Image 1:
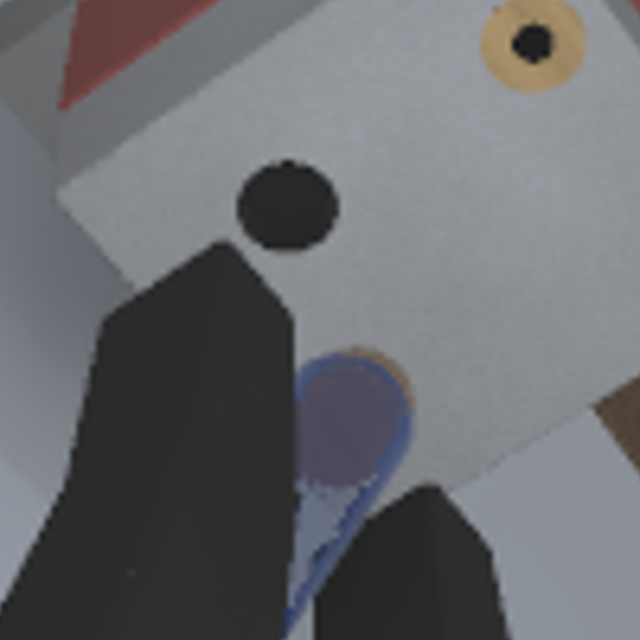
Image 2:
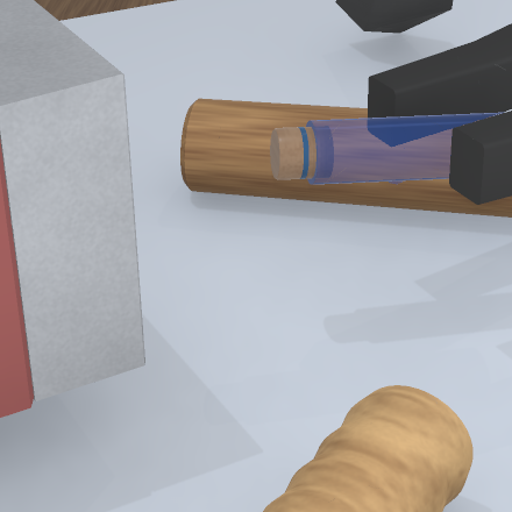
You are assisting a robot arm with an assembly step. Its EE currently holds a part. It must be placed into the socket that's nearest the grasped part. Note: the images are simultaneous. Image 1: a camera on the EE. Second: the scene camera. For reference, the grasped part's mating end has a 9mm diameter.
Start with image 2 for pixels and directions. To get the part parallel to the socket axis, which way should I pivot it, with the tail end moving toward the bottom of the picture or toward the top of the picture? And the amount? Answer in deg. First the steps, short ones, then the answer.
Tip at (274, 154)
20 mm back along its center line: (389, 149)
If it were straight, that would be at (373, 125)
The difference has a component of 27.4 px toward the bottom of the picture
At about 5.72 px/mm, that's 27.4 / 5.72 = 4.8 mm
Its tail end leans asin(4.8 / 20) = 14° that way, so its tip points toward the top of the picture
Final answer: 14° up
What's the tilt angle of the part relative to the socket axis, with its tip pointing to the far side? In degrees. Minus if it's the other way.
15
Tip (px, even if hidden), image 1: (361, 399)
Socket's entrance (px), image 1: (287, 207)
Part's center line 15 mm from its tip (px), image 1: (317, 456)
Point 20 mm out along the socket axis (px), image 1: (291, 310)
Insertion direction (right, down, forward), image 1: [-0.01, -0.54, 0.84]
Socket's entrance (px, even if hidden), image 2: (103, 238)
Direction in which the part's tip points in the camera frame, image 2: [-1.00, 0.04, -0.03]
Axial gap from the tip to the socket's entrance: 34.5 mm
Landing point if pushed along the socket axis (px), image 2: (92, 207)
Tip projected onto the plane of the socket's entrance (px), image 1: (346, 210)
